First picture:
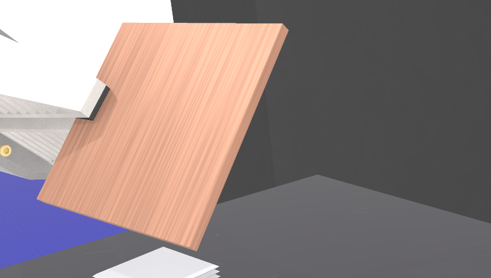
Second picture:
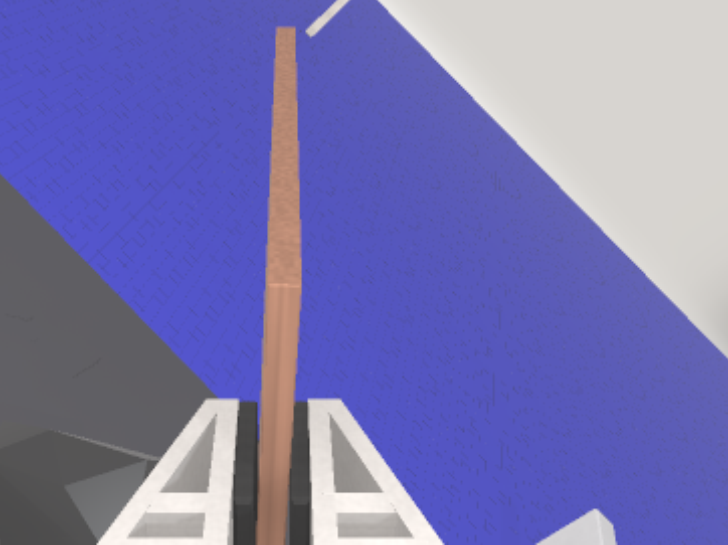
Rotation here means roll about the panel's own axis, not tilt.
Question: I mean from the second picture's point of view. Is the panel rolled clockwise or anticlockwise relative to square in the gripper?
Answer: clockwise

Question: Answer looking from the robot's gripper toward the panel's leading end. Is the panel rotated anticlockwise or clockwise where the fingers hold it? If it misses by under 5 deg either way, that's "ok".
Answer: ok
